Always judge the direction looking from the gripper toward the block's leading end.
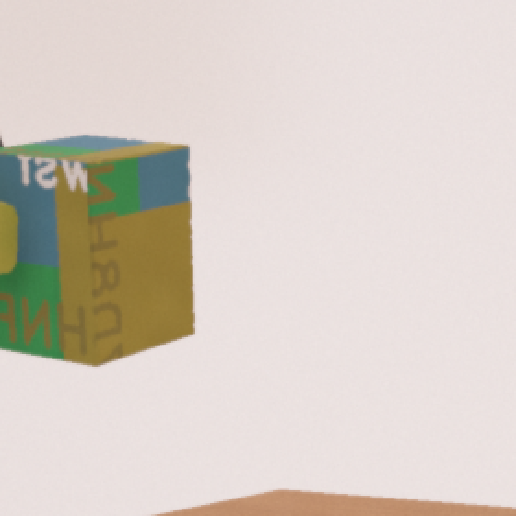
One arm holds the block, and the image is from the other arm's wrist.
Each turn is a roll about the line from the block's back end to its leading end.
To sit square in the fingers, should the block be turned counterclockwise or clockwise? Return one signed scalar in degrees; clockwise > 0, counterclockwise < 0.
-8

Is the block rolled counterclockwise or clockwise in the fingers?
clockwise
